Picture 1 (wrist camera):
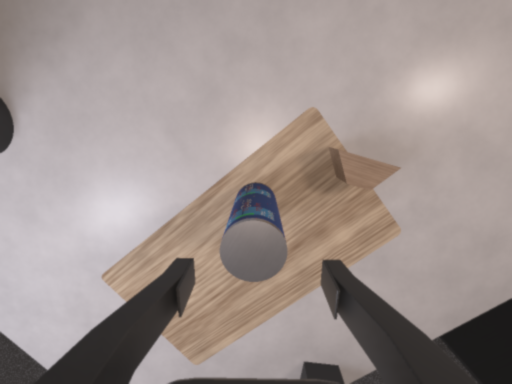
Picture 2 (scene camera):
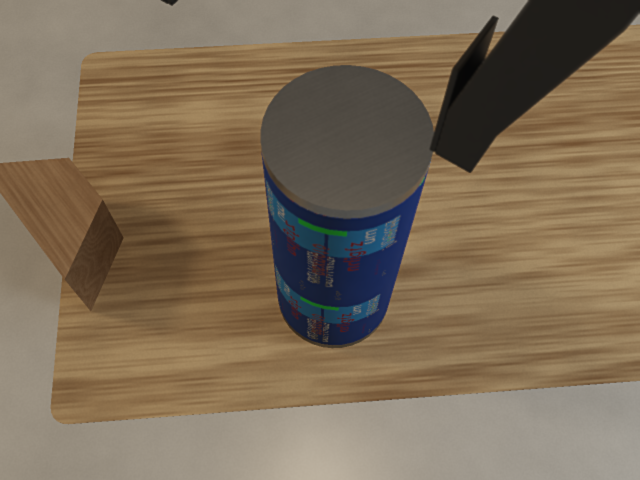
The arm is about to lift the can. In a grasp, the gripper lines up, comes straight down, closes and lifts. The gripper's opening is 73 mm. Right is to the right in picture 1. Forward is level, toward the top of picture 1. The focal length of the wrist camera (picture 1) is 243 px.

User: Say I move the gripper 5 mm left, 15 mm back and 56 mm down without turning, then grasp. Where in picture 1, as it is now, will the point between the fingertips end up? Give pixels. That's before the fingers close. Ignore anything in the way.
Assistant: [252, 247]

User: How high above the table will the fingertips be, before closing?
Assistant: 124 mm

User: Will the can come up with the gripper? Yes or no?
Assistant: Yes

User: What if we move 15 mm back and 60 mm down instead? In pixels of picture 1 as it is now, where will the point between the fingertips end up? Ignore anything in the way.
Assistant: [258, 246]

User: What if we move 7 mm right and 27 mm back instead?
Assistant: [269, 311]

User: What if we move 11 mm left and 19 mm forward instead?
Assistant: [238, 241]

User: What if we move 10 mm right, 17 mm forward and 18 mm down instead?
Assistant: [273, 231]
